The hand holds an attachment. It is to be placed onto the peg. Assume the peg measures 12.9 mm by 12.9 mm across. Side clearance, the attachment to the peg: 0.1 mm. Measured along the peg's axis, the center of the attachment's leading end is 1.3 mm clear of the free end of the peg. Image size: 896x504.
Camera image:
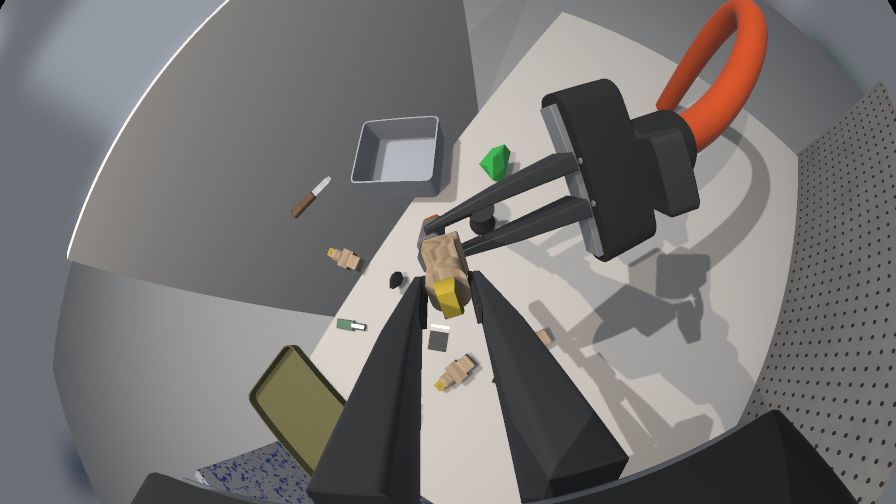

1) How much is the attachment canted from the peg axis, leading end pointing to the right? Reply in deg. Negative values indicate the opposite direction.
-1
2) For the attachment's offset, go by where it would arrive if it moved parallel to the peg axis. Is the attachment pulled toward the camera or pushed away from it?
pulled
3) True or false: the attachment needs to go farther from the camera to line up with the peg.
True
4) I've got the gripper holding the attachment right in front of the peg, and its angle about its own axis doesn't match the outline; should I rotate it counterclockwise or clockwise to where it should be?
Rotate it 6° counterclockwise.
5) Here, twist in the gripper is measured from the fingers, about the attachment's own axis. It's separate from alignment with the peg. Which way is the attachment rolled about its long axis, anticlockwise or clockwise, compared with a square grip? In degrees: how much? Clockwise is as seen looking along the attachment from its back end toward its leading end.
12 deg anticlockwise
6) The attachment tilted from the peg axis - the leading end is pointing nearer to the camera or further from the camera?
nearer
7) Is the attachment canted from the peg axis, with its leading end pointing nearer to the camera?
yes
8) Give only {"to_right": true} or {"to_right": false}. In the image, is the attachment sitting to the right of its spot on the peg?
{"to_right": true}
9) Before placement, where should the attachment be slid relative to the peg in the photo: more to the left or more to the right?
It should be slid more to the left.
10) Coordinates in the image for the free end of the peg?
(429,261)
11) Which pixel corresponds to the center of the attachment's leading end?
(444,252)
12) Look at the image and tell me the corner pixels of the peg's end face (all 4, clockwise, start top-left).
(416,256), (435,248), (443,266), (424,273)
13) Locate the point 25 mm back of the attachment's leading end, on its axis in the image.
(446,267)
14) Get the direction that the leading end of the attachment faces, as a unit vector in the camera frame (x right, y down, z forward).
[-0.04, -0.34, 0.94]
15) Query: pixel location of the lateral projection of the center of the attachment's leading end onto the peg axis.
(429,261)
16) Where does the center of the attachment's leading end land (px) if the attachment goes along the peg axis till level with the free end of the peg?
(444,251)
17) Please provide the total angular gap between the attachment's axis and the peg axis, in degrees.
2
